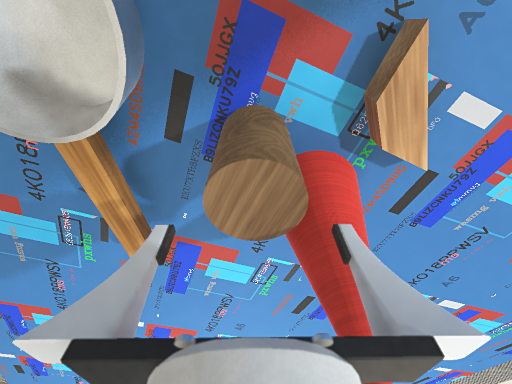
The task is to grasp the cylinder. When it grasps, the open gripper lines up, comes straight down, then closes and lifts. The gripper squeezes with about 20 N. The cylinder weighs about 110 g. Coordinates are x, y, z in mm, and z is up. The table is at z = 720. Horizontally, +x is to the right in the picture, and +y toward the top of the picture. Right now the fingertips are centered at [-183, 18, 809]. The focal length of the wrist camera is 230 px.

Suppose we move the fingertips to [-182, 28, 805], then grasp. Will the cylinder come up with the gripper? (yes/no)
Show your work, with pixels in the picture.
Open fingertips: [175, 208] and [335, 208]
Their height above the table: 85 mm
Way in: clear.
Between the pads: nothing. They close 2 mm short of it.
Answer: no

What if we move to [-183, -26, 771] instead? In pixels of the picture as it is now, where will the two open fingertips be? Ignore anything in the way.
[201, 232] and [306, 232]

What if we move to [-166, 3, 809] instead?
[211, 246] and [356, 245]

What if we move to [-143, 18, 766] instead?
[253, 180] and [374, 180]

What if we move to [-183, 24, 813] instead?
[170, 225] and [336, 224]

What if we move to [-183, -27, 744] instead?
[207, 210] and [301, 210]

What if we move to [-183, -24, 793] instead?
[194, 254] and [313, 254]

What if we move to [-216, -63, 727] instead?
[181, 227] and [261, 226]

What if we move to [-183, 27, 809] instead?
[171, 215] and [335, 215]
